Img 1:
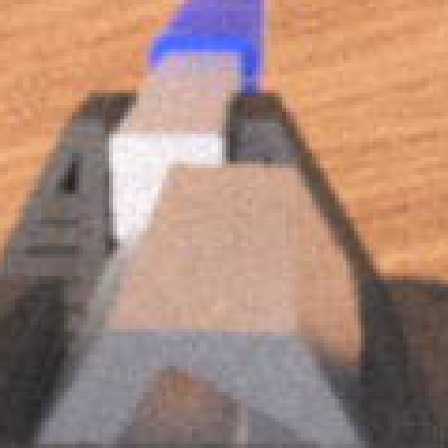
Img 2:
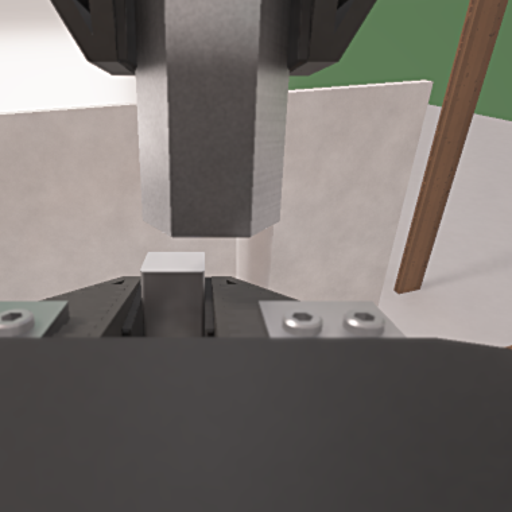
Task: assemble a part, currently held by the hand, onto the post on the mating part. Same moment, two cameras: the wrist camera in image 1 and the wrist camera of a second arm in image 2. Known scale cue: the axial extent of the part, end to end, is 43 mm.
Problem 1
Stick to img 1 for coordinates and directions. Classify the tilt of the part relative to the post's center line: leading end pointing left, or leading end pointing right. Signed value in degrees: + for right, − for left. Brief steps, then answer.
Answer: Leading end at (229, 263)
30 mm back along its center line: (212, 391)
If it were straight, that would be at (212, 391)
The difference has a component of 0.0 px right
At about 12.21 px/mm, that's 0.0 / 12.21 = 0.0 mm
Its tail end leans asin(0.0 / 30) = 0° that way
=> 0

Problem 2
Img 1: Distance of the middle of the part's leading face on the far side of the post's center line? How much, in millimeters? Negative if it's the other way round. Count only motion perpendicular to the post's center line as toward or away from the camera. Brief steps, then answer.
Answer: Img 1: leading end at (229, 263), post at (168, 188)
Img 2: leading end at (210, 222), post at (174, 260)
Let g be the gap along the axis, d the offset away from img 1's camera, and s the offset to the right in img 1
s ≈ 8.6 mm
In img 1 it looks 5.4 mm out along the axis: 0.3 g + 0.95 d - 0.11 s = 5.4
In img 2 it looks 7.2 mm out along the axis: 0.95 g - 0.31 d - 0.1 s = 7.2
Solving: g = 9.7 mm, d = 3.6 mm
=> 3.6

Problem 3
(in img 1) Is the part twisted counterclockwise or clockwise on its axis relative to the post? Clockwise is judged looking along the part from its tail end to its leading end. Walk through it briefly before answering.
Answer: Across its leading end, its midline runs from (139, 211) to (318, 313)
Matched to the post, that would run from (126, 262) to (334, 263)
So it's rolled about 31° clockwise
=> clockwise
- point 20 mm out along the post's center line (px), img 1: (147, 247)
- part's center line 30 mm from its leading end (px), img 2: (212, 44)
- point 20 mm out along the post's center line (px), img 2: (172, 163)
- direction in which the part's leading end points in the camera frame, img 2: [0.00, 0.95, 0.31]
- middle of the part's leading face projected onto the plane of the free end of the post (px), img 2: (210, 270)
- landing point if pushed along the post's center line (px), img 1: (233, 234)
